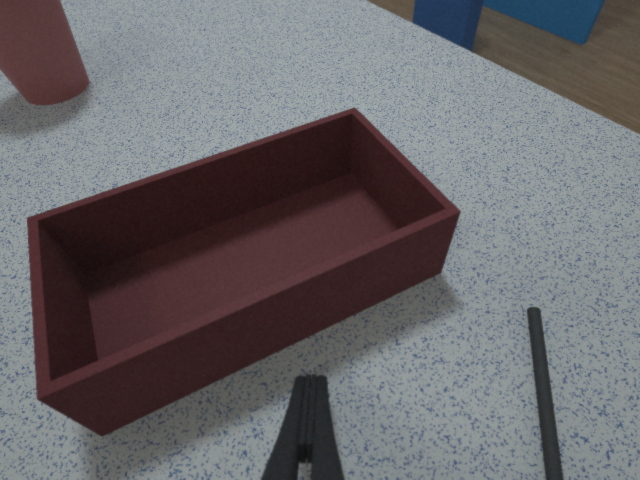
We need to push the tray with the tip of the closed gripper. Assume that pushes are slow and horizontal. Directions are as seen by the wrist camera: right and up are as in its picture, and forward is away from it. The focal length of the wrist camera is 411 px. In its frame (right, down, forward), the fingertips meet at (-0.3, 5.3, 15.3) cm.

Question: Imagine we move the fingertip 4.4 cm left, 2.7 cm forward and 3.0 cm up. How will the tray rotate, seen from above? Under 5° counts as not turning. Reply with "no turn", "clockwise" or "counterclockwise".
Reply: clockwise
